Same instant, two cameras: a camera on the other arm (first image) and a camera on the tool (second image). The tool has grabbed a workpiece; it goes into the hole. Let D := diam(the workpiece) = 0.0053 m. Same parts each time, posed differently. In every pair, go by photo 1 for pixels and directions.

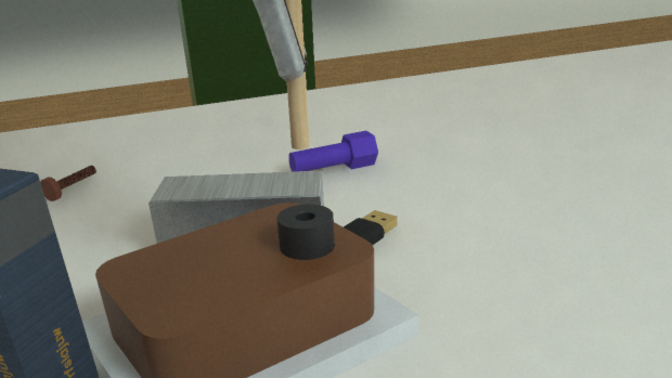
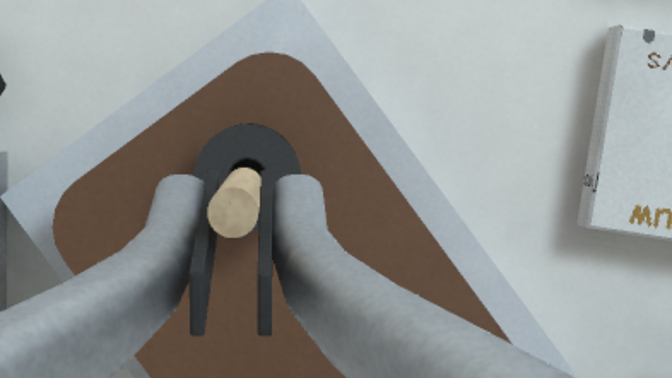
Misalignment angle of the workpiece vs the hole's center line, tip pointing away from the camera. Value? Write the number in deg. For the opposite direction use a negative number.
0

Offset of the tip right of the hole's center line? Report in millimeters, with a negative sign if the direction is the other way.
0.0

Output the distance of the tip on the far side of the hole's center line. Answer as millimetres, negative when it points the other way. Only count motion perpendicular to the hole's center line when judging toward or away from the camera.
0.0
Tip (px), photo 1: x=300, y=146
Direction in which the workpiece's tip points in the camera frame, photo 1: [0.07, 0.84, 0.53]

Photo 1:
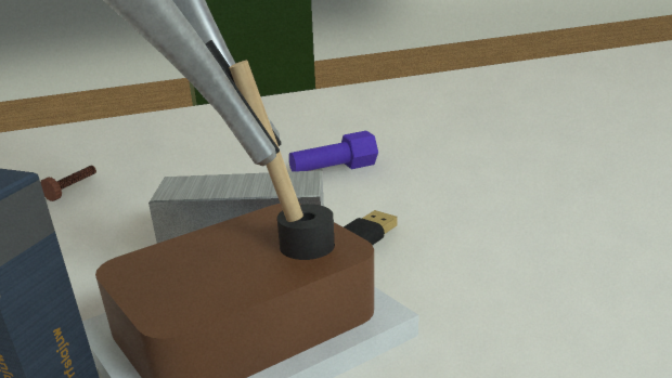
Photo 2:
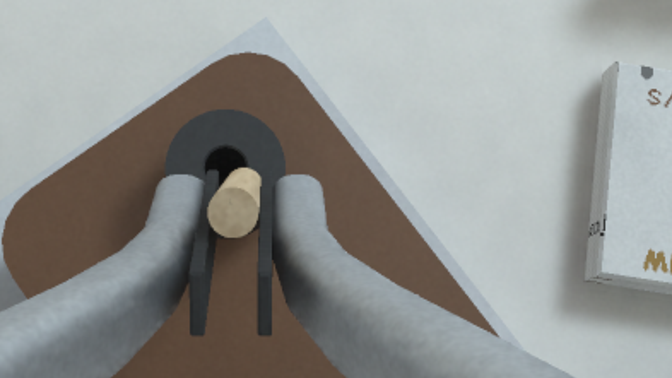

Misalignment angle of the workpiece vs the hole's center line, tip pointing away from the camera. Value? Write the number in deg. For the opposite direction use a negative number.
-3

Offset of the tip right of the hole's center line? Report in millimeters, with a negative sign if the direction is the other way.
-3.1

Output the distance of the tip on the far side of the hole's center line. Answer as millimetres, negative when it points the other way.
-2.4
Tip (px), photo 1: x=294, y=217
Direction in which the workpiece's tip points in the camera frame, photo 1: [0.32, 0.83, 0.46]

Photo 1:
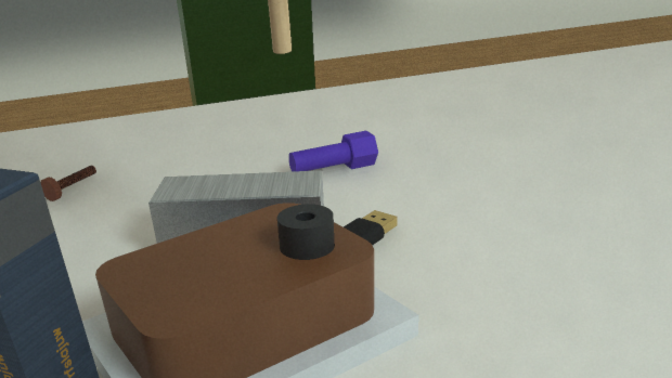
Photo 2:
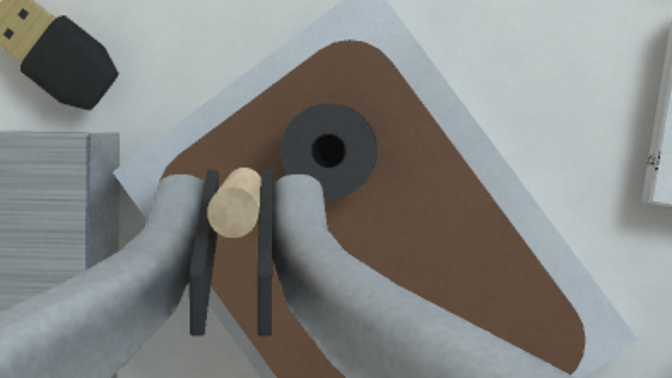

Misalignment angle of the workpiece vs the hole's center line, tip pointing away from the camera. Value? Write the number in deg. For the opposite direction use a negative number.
6

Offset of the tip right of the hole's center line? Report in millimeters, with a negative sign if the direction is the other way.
-3.2

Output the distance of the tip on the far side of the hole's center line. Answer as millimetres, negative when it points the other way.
9.9
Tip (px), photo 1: x=282, y=50
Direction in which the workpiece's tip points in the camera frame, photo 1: [0.08, 0.79, 0.61]

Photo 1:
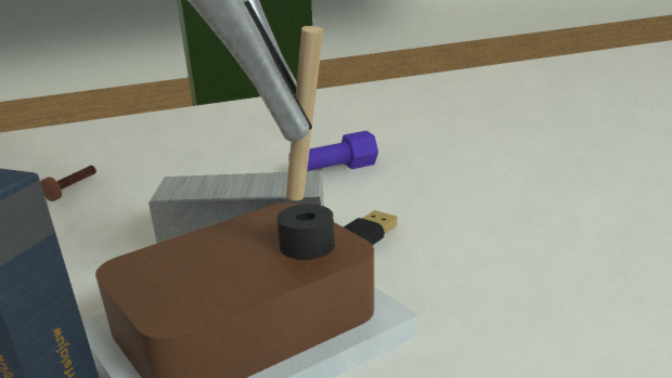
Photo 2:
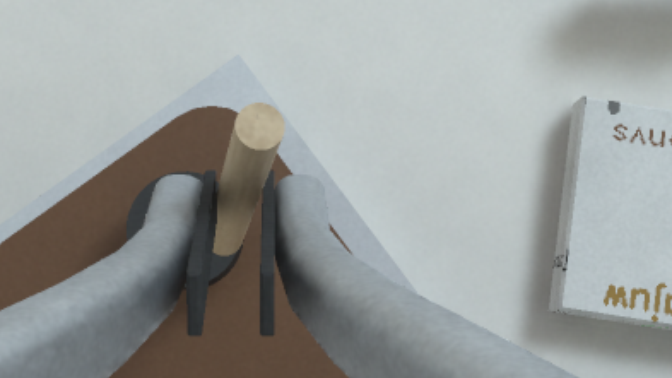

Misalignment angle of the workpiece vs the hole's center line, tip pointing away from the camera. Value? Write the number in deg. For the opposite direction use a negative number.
8

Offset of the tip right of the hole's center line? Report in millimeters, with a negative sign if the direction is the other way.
-2.6

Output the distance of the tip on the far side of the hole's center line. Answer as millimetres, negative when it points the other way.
-6.2
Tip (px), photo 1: x=294, y=195
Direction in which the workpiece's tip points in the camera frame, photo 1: [-0.09, 0.77, 0.64]
